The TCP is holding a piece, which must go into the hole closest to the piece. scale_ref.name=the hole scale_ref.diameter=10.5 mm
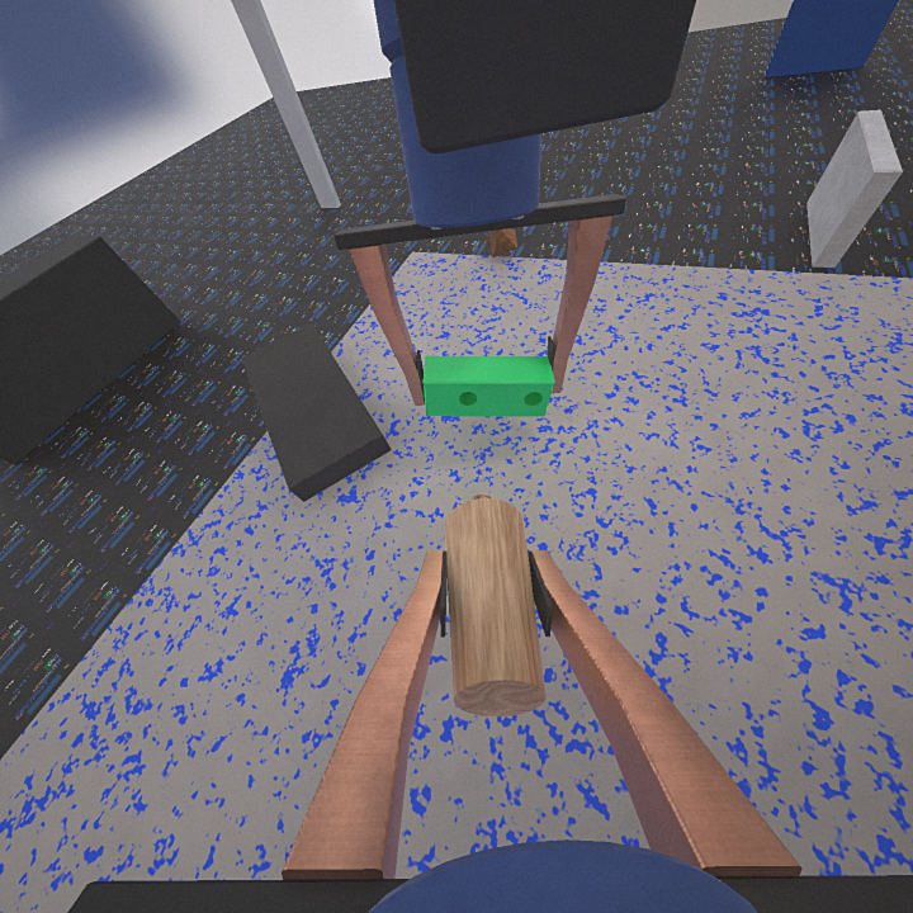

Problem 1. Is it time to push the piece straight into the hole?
No. Swing the piece's rear end 15° farther from the camera, pivoting on its tip. Shift the piece 5.2 mm left. Then guide it straight in.

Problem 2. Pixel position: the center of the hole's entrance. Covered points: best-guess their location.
x=467, y=398

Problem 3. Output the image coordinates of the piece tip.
x=481, y=501

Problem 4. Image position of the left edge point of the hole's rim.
x=458, y=399

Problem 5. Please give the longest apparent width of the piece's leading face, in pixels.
21 px

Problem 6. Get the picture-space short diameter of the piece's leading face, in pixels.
15 px

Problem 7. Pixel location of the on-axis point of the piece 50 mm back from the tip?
x=491, y=603

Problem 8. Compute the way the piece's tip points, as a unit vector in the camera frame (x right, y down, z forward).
[0.00, -0.60, 0.80]

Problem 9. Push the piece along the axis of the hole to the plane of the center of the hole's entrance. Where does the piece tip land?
x=476, y=398

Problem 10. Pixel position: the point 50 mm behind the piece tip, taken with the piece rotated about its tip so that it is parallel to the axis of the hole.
x=487, y=619
